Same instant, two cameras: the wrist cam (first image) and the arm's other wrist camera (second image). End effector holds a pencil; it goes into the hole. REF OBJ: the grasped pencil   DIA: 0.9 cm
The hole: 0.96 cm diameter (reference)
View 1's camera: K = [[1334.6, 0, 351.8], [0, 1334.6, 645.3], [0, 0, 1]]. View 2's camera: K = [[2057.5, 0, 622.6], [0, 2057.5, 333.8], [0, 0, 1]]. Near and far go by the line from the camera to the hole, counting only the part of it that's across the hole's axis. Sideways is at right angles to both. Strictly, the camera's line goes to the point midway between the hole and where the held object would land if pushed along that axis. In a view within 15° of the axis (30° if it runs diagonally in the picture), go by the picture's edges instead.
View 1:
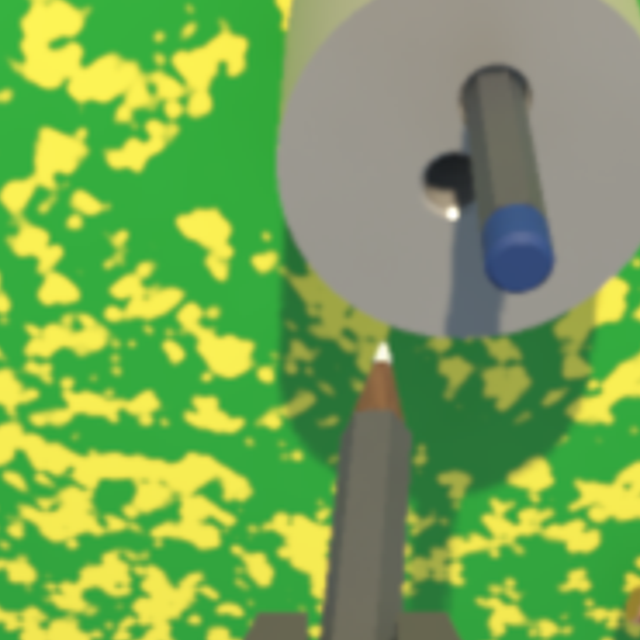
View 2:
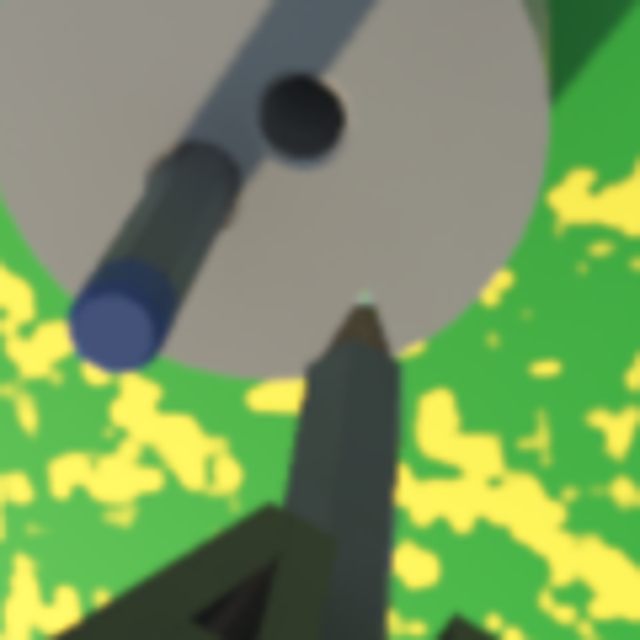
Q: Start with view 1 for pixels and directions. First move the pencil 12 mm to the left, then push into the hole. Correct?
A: No. That move goes the wrong way. Tilt the pencil's back end 3 deg to the right, pivoting on its leading end. Shift the pencil 12 mm to the right. Then slide it straight in.

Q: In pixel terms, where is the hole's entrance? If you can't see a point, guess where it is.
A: (453, 184)

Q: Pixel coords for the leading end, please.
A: (383, 346)

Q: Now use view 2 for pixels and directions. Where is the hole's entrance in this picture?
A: (301, 119)

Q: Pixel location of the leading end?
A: (366, 295)

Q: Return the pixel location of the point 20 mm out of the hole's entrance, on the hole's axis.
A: (278, 170)

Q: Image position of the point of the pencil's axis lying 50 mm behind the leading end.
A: (333, 574)

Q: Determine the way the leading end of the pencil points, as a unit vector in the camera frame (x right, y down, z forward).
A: [-0.07, -0.40, 0.91]

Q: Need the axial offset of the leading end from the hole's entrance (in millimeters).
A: 41 mm

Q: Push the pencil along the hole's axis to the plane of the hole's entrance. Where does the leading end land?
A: (397, 170)

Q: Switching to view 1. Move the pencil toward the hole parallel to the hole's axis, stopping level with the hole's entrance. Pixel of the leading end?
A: (379, 192)

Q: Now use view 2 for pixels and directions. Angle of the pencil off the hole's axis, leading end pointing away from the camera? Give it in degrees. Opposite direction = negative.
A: -2

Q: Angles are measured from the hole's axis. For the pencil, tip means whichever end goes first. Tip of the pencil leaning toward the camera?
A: Yes
